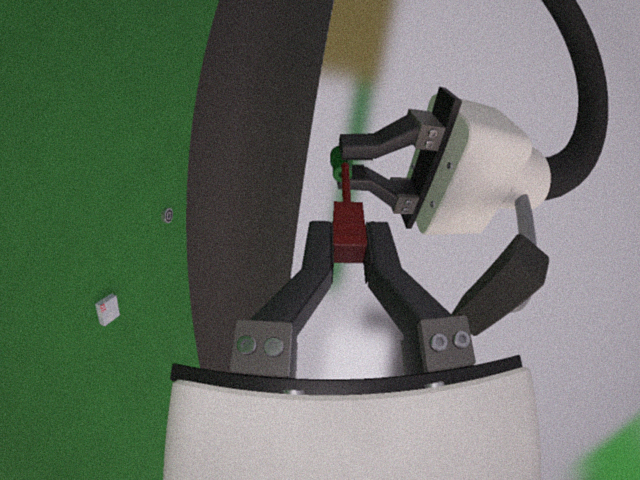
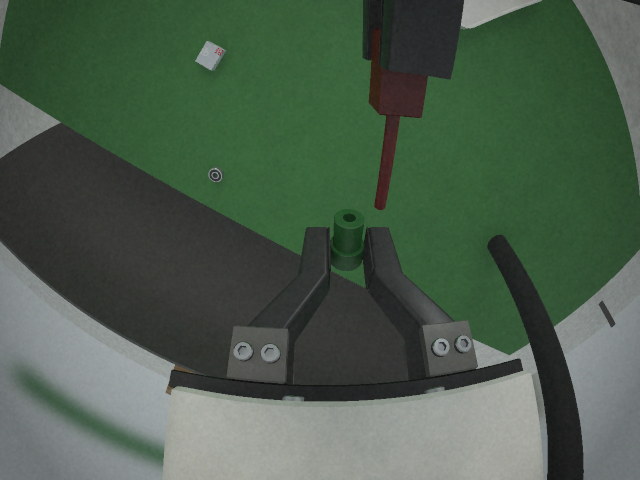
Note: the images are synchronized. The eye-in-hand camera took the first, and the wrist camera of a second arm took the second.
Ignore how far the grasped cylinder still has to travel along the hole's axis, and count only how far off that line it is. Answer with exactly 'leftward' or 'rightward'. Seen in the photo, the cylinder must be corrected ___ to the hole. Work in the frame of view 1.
leftward
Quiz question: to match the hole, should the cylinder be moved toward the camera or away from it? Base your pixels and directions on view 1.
Away from it
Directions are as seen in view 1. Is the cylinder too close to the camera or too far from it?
Too close
